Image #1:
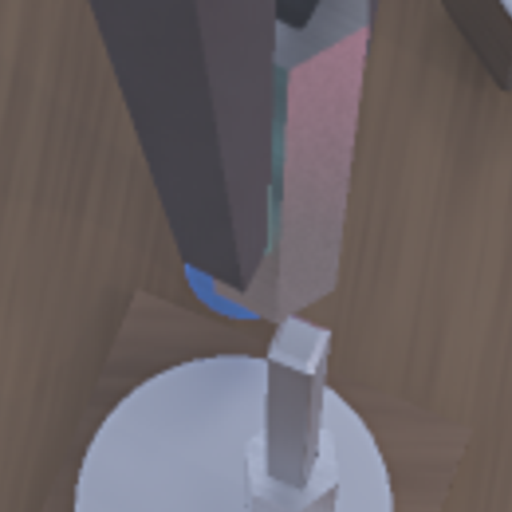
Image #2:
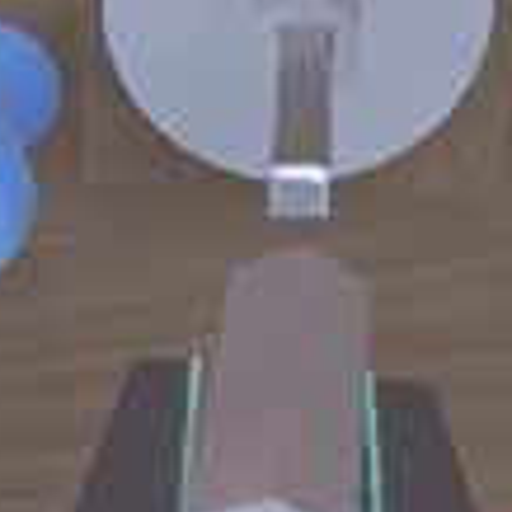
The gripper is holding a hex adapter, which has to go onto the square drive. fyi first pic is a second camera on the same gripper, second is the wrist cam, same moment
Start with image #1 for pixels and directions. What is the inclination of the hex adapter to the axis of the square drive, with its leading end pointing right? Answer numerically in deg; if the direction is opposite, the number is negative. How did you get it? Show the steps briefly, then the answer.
Leading end at (273,258)
30 mm back along its center line: (282,43)
If it were straight, that would be at (276,57)
The difference has a component of 5.5 px right
At about 11.26 px/mm, that's 5.5 / 11.26 = 0.5 mm
Its rear end leans asin(0.5 / 30) = 1° that way, so its leading end points left
Final answer: -1
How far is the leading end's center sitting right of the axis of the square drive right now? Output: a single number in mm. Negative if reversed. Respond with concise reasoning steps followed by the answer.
Leading end at (273,258), square drive at (298,339)
Gap along the axis ≈ 15.2 mm
Pushed straight on, it lands at (272,330)
Its miss has a component of 27.2 px left
Scale that way ≈ 7.92 px/mm
Offset = 27.2 / 7.92 = 3.4 mm
Final answer: -3.4
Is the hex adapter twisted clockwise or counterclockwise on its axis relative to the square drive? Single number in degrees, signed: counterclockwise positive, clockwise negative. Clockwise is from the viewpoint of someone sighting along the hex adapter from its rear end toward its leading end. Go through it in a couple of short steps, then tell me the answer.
Across its leading end, its midline runs from (215,228) to (331,288)
Matched to the square drive, that would run from (212,233) to (333,283)
So it's rolled about 5° clockwise
Final answer: -5
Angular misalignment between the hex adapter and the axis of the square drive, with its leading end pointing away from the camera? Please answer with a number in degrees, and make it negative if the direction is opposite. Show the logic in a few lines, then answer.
If it were straight, the hex adapter would be seen about 31° from end-on
It's seen about 34° from end-on
Its rear end leans 34 - 31 = 3° away from the camera, so its leading end points toward the camera
Final answer: -3
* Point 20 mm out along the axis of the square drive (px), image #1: (304,243)
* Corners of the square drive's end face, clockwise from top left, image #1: (287,313), (326,329), (310,366), (271,350)
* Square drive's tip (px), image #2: (299,197)
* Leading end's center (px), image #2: (296,307)
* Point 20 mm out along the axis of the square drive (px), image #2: (294,305)
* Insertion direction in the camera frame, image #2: [0.11, -0.60, 0.80]
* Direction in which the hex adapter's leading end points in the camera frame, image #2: [0.15, -0.59, 0.79]
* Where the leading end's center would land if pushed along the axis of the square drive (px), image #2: (300,225)
